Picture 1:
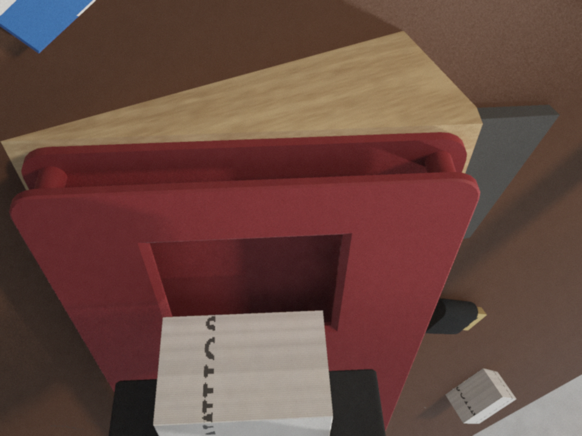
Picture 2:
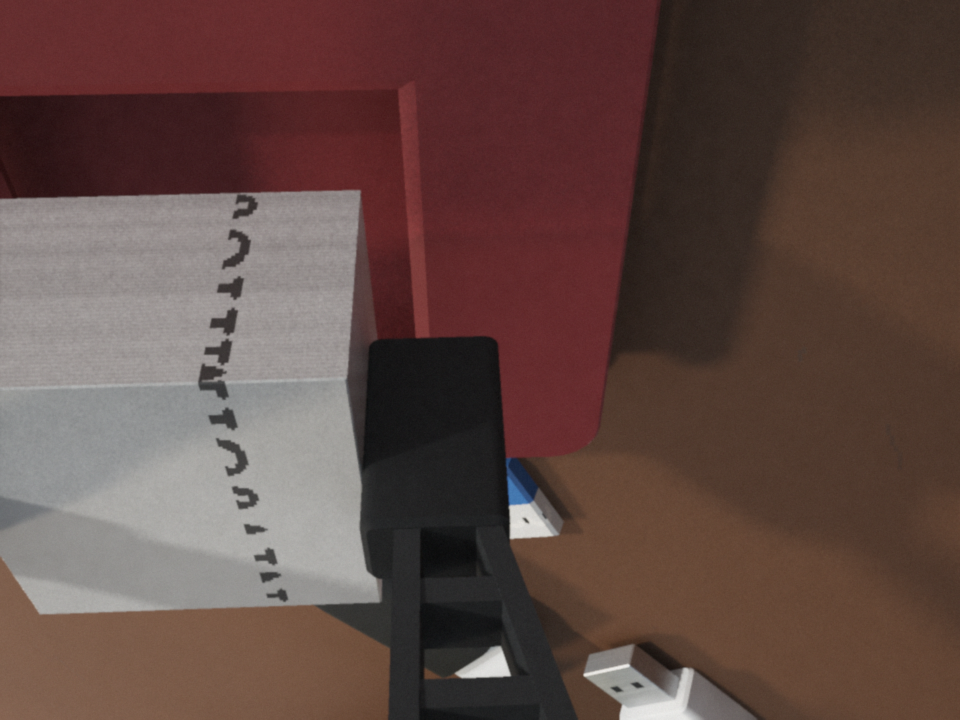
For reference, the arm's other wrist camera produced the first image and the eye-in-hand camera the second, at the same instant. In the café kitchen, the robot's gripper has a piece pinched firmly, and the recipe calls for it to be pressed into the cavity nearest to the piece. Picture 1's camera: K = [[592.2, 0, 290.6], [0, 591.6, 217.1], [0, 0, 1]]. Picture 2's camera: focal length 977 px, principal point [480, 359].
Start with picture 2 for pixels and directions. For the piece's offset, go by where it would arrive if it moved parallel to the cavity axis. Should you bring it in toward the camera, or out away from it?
Out away from it
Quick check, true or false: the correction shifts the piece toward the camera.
False
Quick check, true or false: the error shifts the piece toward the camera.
True
